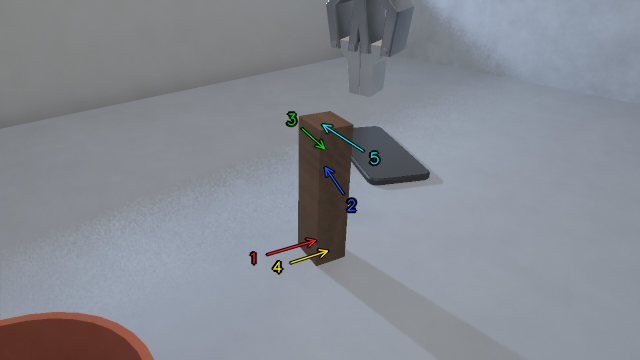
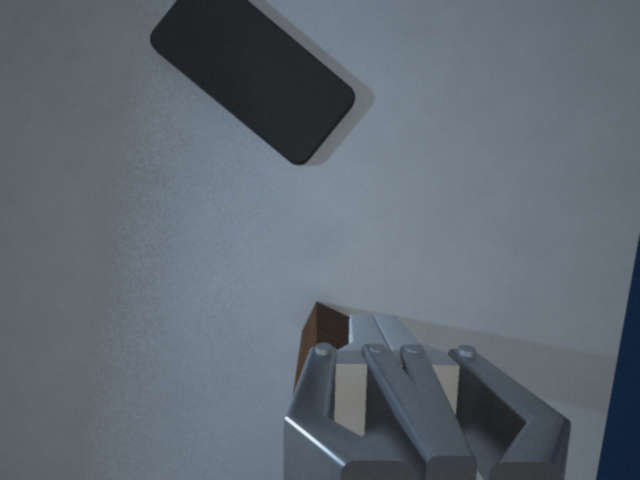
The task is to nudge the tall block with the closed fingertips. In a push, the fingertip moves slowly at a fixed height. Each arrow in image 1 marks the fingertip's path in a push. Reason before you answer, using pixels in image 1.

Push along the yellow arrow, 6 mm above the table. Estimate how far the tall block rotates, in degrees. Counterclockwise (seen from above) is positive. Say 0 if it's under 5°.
Center of mass: (323, 190)
Path: (290, 262) to (327, 251)
Looking along the push, its line passes 10 mm right of the center of mass.
Pushing on the right turns it counterclockwise.
Answer: 25
